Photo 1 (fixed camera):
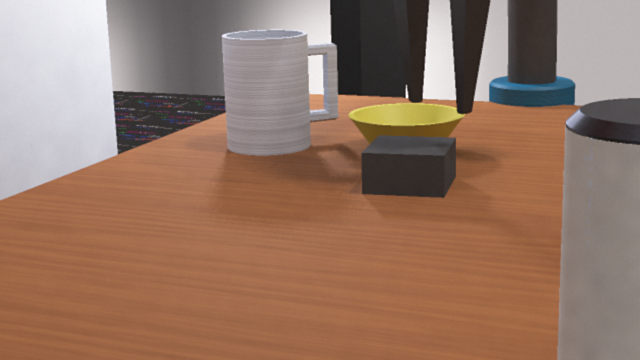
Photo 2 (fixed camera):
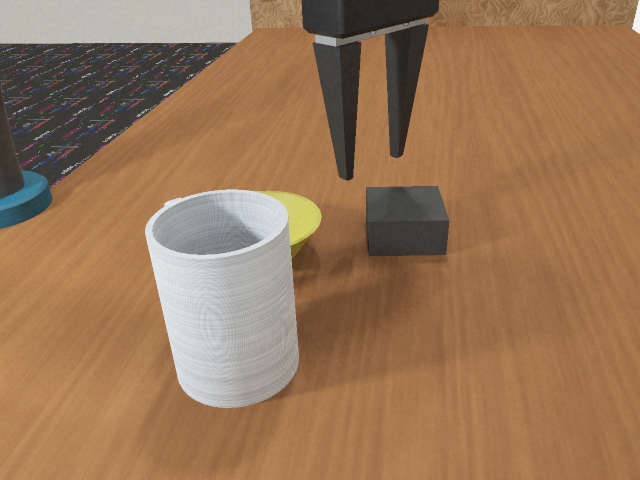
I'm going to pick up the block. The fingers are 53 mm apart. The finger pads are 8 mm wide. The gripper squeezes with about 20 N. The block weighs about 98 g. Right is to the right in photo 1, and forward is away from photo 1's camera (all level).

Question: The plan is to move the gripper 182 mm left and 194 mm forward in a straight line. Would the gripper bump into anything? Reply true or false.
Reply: true
